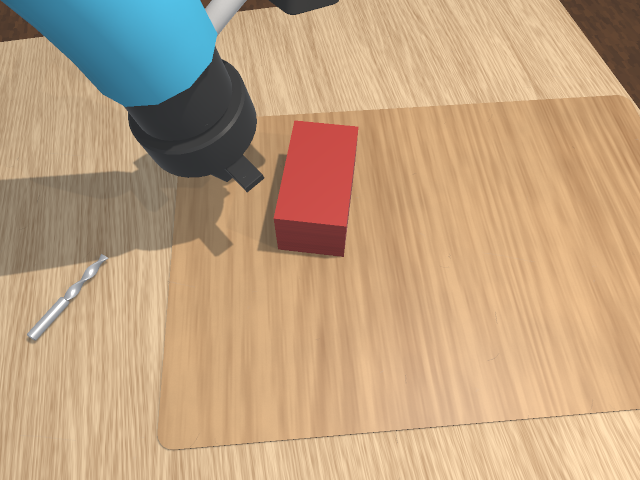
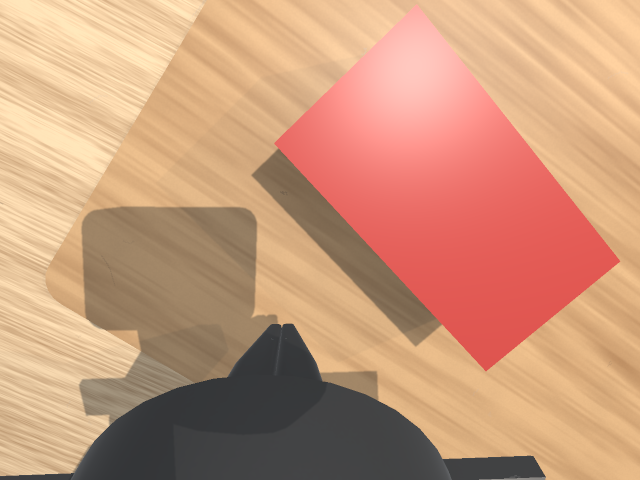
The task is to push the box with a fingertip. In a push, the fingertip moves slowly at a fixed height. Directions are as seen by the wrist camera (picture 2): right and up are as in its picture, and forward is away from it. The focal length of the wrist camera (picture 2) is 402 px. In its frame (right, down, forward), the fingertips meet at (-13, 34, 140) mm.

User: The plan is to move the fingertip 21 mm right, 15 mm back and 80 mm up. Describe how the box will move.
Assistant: It slides, and turns clockwise by about 30° (seen from above).
